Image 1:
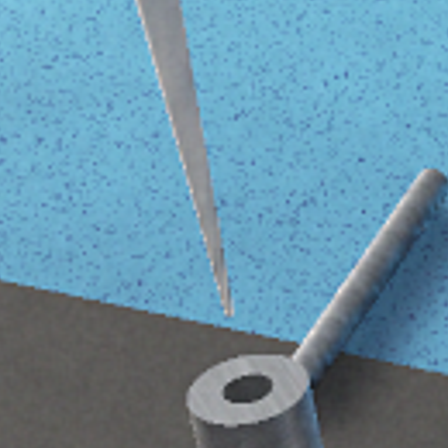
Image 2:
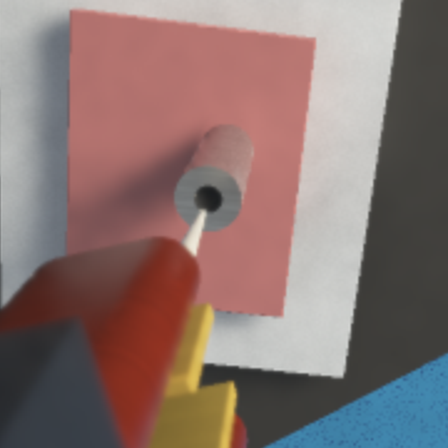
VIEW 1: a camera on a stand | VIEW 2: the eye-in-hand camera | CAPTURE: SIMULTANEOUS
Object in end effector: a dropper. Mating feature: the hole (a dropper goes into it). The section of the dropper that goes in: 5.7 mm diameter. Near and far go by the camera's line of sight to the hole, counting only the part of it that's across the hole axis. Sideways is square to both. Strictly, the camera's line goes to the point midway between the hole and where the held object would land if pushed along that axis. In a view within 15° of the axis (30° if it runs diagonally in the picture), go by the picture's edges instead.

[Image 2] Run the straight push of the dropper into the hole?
Yes. It's lined up and straight, so guide it straight in.

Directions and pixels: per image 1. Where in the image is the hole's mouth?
(247, 389)

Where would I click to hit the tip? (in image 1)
(229, 313)

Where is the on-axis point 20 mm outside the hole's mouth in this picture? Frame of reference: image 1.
(218, 256)

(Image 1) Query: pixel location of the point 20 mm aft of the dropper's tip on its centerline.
(199, 179)

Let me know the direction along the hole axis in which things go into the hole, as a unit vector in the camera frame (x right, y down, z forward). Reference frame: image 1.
[0.11, 0.86, 0.50]

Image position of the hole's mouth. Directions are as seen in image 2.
(208, 199)

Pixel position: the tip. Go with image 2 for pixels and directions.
(203, 212)

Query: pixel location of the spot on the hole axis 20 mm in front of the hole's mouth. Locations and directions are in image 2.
(198, 223)

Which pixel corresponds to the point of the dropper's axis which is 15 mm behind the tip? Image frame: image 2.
(194, 231)

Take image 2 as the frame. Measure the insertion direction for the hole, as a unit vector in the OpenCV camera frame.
[0.00, -0.38, 0.93]

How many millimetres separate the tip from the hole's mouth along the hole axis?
11 mm

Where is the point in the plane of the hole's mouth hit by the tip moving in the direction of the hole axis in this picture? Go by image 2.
(208, 198)

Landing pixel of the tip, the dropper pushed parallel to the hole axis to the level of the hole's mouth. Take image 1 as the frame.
(246, 389)
